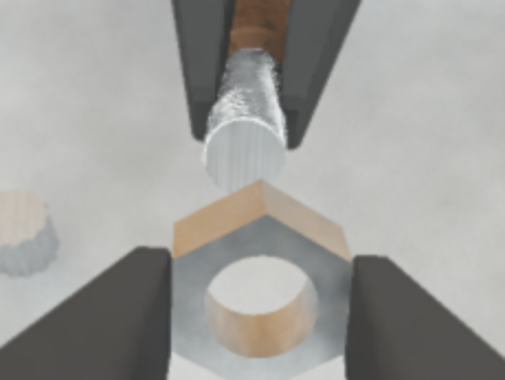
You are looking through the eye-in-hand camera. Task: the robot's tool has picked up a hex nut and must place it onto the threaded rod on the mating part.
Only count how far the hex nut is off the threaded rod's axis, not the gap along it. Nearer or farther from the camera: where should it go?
nearer
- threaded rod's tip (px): [244, 157]
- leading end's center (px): [255, 267]
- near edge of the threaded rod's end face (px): [246, 117]
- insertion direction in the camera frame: [0.02, -0.48, 0.88]
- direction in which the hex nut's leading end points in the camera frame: [-0.05, -0.50, 0.86]
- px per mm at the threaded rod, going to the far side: 6.9
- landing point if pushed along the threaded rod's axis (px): [260, 180]
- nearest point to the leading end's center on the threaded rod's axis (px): [236, 240]
